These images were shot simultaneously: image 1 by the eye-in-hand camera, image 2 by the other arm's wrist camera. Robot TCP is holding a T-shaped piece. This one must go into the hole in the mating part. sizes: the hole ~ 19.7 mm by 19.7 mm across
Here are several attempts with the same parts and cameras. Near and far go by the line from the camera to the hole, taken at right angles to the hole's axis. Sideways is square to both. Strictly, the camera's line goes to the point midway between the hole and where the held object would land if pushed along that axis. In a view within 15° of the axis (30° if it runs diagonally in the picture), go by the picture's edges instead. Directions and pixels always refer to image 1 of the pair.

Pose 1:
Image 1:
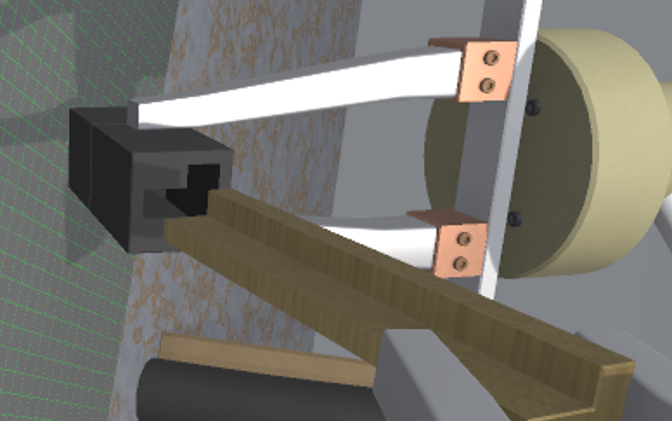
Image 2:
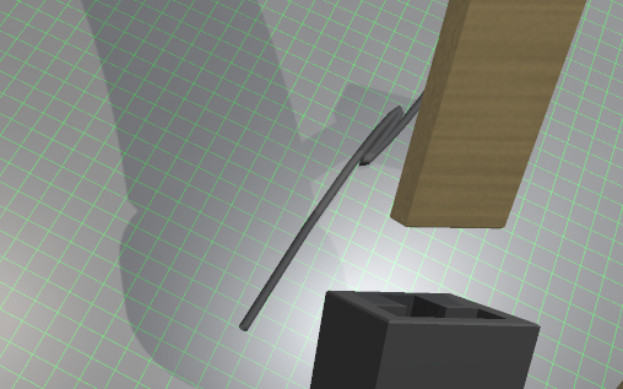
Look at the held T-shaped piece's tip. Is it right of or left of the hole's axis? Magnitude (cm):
0.17 cm left
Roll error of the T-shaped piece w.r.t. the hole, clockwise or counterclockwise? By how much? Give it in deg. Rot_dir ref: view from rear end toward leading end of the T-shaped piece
0°
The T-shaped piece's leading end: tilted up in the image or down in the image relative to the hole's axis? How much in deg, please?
0°
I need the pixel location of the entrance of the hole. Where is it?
(180, 202)
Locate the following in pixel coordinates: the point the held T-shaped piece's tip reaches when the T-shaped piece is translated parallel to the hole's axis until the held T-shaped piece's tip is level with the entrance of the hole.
(174, 208)
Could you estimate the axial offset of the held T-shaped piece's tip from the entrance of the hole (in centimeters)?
1.69

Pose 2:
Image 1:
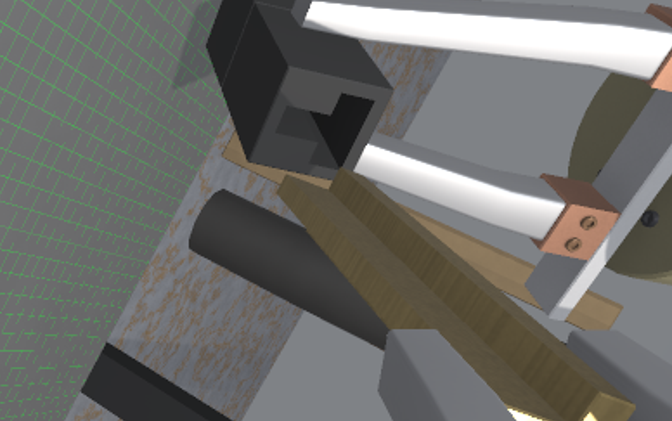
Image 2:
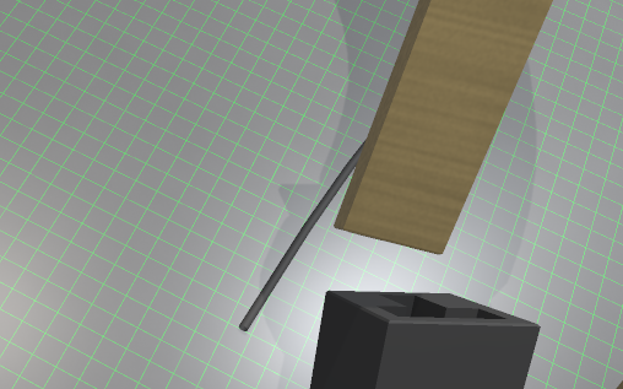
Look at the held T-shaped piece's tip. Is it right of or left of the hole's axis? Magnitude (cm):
0.80 cm left
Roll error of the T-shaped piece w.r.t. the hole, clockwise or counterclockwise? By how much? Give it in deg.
8° clockwise
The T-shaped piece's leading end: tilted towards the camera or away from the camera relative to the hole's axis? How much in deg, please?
9° away
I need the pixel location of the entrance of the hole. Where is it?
(319, 127)
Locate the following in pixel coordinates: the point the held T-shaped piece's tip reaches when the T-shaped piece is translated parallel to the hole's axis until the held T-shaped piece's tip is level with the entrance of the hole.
(301, 169)
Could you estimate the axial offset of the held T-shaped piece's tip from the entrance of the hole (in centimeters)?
1.26
